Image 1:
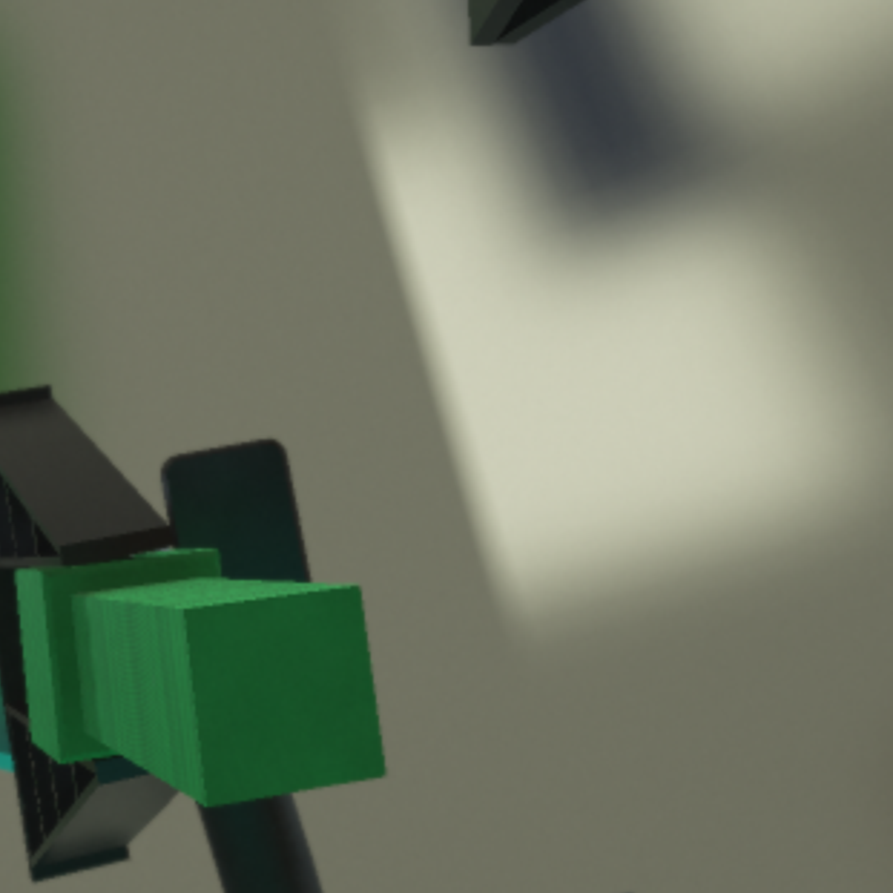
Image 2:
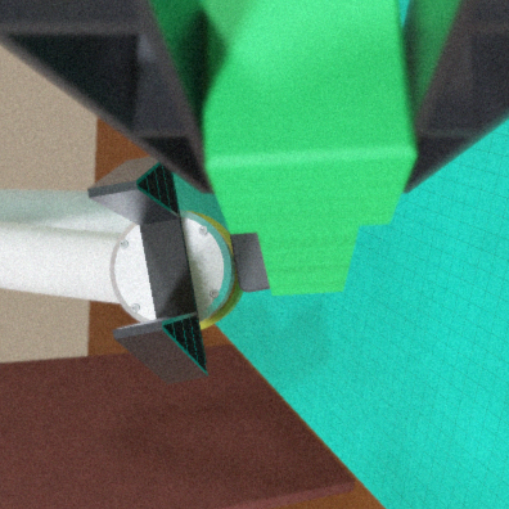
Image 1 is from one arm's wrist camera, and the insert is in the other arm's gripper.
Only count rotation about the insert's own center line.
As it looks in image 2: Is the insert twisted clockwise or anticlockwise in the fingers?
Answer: Anticlockwise

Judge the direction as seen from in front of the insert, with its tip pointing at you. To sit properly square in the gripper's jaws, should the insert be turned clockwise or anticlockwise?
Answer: Anticlockwise

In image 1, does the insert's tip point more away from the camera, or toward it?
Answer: Toward
